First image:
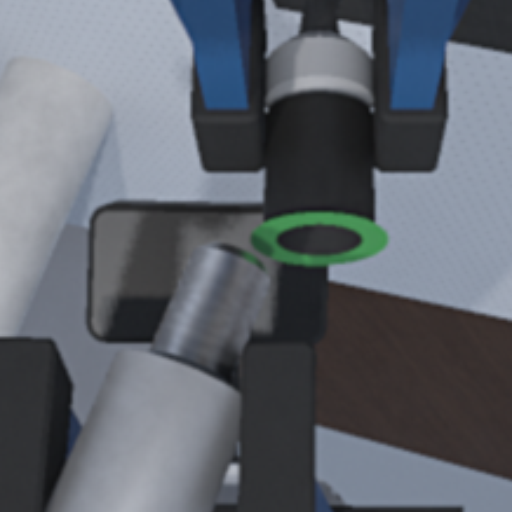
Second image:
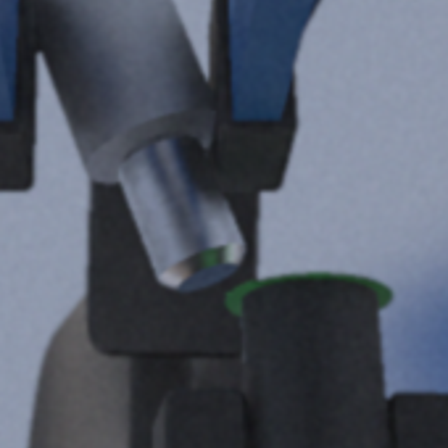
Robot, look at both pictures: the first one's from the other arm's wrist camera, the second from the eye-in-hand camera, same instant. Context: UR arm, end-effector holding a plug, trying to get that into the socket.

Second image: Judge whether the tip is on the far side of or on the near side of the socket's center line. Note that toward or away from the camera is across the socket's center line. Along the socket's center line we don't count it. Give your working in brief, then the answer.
Tip at [207, 277], socket at [309, 300]
Gap along the axis ≈ 3.6 mm
Pushed straight in, it lands at [208, 313]
Its miss has a component of 10.6 px to the far side
Scale that way ≈ 3.42 px/mm
Offset = 10.6 / 3.42 = 3.1 mm
Answer: Far side
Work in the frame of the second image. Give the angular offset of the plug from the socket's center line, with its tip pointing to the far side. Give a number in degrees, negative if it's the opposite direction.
+4
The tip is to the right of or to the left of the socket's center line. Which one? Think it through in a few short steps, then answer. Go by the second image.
Tip at [207, 277], socket at [309, 300]
Gap along the axis ≈ 3.6 mm
Pushed straight in, it lands at [208, 313]
Its miss has a component of 101.3 px left
Scale that way ≈ 11.01 px/mm
Offset = 101.3 / 11.01 = 9.2 mm
Answer: Left
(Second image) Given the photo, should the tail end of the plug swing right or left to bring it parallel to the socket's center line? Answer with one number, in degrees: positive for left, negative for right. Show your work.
Tip at [207, 277]
20 mm back along its center line: [134, 94]
If it were straight, that would be at [202, 86]
The difference has a component of 67.3 px left
At about 10.04 px/mm, that's 67.3 / 10.04 = 6.7 mm
Its tail end leans asin(6.7 / 20) = 20° that way, so its tip points right
Answer: -20
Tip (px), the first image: [235, 256]
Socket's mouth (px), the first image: [319, 240]
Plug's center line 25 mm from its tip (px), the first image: [138, 489]
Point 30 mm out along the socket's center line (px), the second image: [291, 10]
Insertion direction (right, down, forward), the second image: [0.00, 0.90, -0.44]
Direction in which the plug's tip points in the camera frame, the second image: [0.34, 0.86, -0.39]
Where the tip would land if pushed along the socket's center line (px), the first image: [237, 224]
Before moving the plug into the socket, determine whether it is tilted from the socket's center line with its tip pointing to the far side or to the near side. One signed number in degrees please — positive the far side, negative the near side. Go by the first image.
-2
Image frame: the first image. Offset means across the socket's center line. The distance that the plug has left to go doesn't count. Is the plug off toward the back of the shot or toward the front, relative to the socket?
Toward the front
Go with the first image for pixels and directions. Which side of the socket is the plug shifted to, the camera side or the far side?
The camera side, 4.2 mm.
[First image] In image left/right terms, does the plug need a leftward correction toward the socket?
No
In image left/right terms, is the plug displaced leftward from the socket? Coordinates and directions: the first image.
Yes
